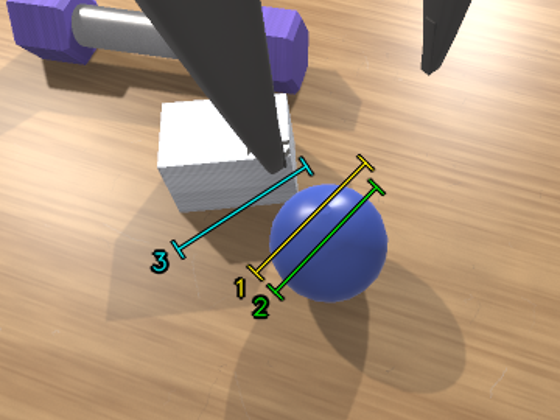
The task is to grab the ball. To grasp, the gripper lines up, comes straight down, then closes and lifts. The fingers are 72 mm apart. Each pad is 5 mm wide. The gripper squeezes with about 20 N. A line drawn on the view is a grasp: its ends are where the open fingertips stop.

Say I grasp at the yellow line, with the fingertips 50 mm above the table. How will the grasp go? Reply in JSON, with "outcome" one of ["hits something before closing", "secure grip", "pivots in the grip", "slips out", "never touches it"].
{"outcome": "slips out"}
